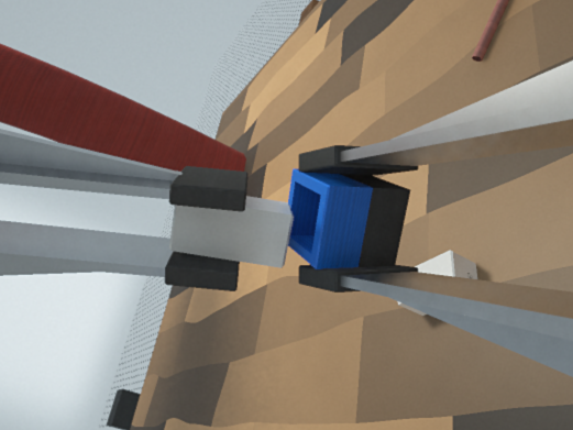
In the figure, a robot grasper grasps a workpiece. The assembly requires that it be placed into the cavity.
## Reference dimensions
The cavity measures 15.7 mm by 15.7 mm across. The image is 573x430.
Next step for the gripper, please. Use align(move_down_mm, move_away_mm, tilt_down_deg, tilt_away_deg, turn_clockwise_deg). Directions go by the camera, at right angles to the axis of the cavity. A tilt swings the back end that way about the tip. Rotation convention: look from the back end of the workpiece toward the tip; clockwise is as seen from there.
align(-5.0, -3.3, 8, -19, 0)
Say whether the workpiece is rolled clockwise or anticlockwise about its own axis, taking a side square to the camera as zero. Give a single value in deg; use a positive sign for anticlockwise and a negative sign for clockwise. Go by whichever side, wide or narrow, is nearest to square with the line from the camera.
-15.3
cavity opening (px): [302, 216]
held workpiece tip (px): [287, 234]
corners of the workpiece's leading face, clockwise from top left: [290, 205], [293, 217], [284, 265], [281, 249]
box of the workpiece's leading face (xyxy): [281, 205, 293, 265]
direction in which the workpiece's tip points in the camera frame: [0.99, 0.16, 0.01]
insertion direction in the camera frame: [0.94, 0.02, 0.33]
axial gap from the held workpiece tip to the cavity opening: 3.0 mm
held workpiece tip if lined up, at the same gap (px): [292, 216]
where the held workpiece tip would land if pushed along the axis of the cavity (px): [297, 234]
